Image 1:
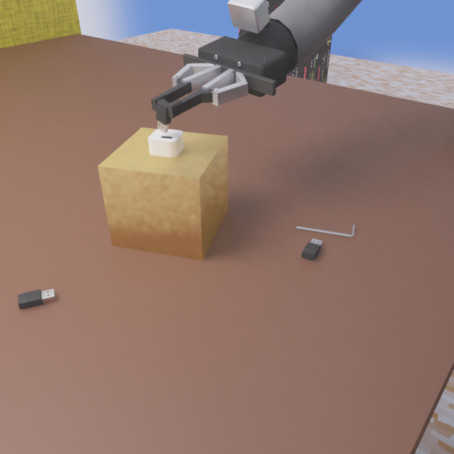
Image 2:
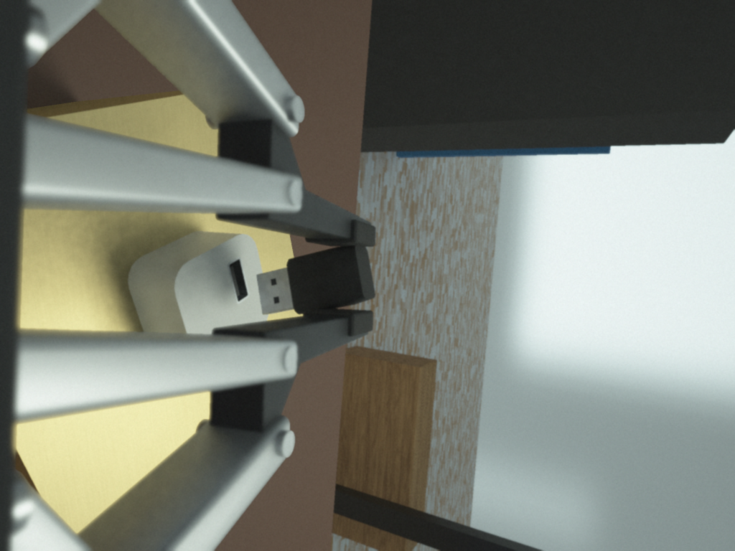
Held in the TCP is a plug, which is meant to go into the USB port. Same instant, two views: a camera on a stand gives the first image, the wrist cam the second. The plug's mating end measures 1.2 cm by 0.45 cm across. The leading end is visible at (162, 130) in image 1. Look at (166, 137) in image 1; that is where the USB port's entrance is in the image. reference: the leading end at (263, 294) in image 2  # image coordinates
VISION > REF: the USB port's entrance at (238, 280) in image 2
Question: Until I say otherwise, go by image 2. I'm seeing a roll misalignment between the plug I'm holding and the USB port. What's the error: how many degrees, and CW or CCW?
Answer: 25.5° CW

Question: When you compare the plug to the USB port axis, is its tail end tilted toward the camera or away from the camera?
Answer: Away

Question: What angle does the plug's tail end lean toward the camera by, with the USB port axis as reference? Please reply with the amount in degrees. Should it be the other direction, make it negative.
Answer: -3.2

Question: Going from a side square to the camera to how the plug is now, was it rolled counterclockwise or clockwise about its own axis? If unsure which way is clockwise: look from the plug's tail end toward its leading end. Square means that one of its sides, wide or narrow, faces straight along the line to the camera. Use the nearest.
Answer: Clockwise

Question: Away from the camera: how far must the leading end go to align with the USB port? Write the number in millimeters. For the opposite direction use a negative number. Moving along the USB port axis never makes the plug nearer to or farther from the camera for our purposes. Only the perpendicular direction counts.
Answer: -2.1

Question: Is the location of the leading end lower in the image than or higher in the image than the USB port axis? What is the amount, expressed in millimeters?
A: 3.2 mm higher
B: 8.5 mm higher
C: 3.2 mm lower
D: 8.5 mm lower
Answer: C

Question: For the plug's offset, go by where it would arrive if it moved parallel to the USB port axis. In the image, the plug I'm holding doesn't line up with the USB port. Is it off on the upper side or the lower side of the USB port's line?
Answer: lower
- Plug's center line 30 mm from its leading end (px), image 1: (164, 106)
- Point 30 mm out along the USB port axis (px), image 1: (164, 110)
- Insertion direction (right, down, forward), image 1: [0.00, 0.83, 0.56]
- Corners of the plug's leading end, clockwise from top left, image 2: (255, 274), (264, 274), (270, 314), (261, 315)
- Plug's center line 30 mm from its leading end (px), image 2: (354, 274)
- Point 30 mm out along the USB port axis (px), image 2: (323, 290)
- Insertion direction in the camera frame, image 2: [-0.89, -0.09, 0.45]
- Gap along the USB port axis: 8.1 mm
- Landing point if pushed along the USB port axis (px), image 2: (241, 291)
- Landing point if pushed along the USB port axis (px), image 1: (163, 137)
